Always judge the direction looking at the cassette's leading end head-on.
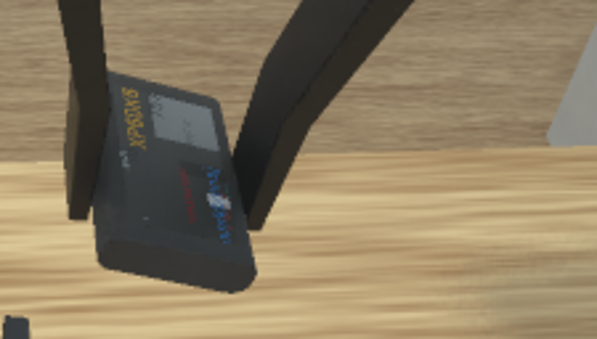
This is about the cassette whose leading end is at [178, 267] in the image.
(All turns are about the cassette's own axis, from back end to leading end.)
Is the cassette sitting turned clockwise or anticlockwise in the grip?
clockwise
